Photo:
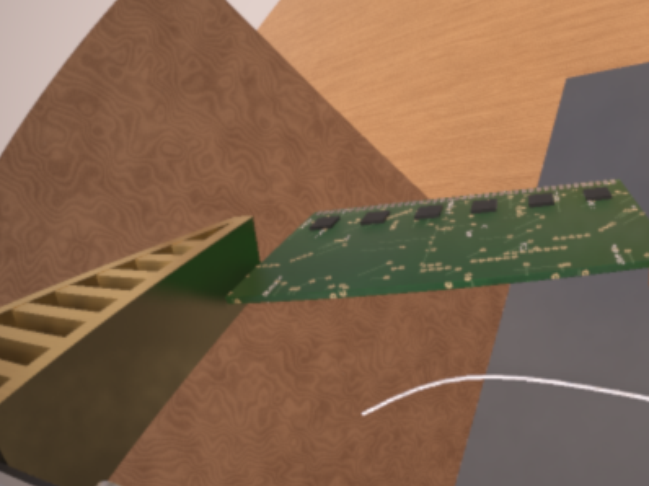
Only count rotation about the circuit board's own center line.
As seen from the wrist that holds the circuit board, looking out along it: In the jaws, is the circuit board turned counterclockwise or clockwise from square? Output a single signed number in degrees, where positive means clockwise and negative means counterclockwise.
-6
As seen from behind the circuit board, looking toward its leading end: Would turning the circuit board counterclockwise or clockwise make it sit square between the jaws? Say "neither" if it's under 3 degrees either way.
Clockwise
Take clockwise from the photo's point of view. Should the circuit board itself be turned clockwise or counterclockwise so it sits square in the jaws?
Clockwise
